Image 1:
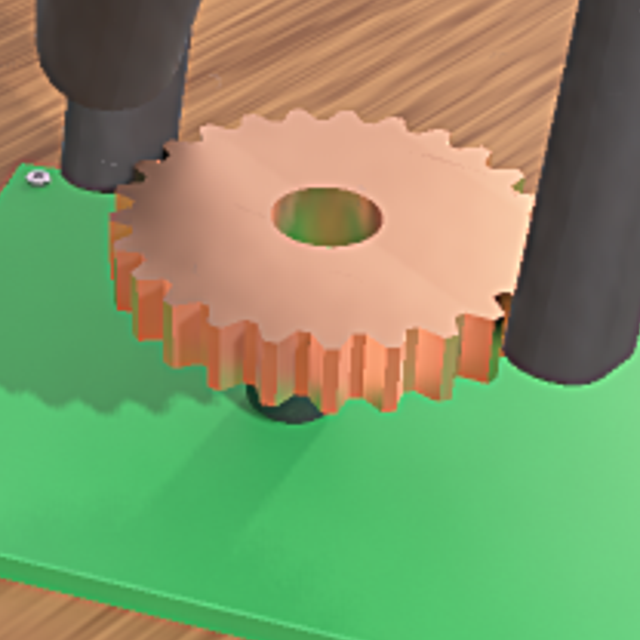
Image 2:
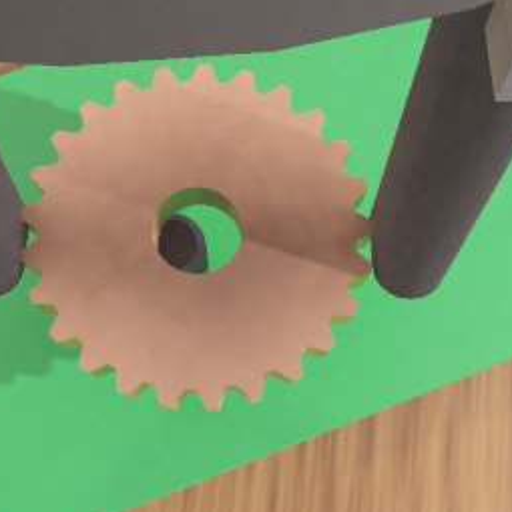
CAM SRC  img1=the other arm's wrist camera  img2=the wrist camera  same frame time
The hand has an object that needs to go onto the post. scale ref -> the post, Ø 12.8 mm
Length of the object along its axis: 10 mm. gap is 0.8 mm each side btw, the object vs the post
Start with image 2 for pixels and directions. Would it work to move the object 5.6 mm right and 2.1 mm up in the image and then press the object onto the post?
No. That move goes the wrong way. Move the object 5.6 mm left and 2.1 mm up in the image. Then guide it straight on.
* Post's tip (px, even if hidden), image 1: (295, 301)
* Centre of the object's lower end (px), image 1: (323, 276)
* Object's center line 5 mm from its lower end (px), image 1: (325, 245)
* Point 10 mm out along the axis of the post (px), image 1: (297, 241)
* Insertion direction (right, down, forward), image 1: [0.08, 0.86, 0.50]
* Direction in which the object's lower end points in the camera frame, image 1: [0.08, 0.86, 0.50]
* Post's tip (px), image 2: (170, 244)
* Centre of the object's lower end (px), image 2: (199, 245)
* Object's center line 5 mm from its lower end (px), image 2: (198, 237)
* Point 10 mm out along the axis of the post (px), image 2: (166, 229)
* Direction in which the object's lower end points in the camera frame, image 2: [0.00, 0.16, 0.99]
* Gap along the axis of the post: 7.9 mm
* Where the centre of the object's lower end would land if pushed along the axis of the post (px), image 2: (201, 256)
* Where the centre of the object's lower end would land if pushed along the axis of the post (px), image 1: (321, 323)
